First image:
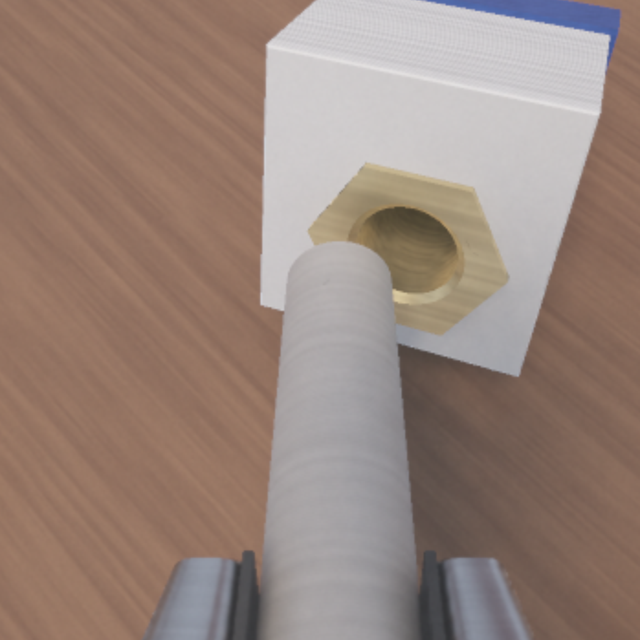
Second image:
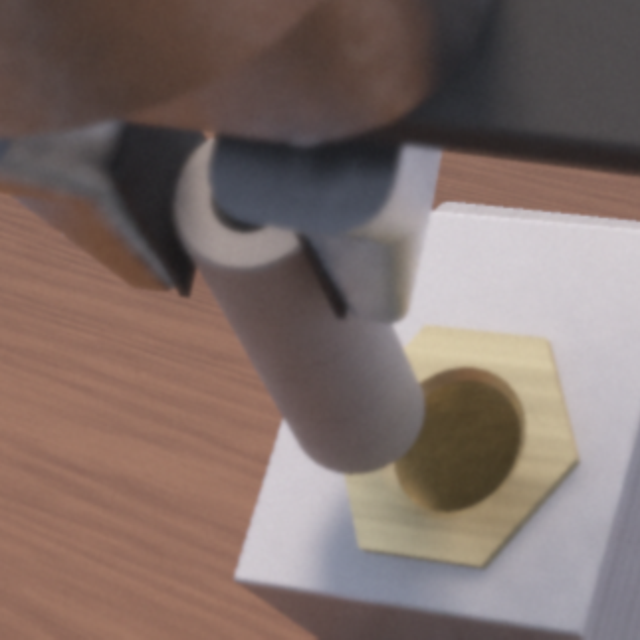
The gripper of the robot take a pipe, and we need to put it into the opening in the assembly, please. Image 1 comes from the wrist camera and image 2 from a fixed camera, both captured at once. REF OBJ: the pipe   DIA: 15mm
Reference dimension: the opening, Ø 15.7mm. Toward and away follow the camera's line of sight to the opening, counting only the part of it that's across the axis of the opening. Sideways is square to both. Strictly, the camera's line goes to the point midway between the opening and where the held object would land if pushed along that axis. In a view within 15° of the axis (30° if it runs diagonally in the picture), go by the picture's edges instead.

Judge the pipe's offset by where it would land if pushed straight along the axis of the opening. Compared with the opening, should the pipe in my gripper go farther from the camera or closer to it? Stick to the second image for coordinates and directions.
It should go closer to the camera.
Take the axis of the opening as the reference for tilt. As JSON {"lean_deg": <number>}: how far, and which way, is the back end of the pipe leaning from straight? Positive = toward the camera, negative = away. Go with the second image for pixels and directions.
{"lean_deg": 16}
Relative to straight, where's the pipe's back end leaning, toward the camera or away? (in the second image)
It's leaning toward the camera.
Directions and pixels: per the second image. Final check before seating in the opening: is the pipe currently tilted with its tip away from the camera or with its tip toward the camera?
It is tilted with its tip 16° away from the camera.
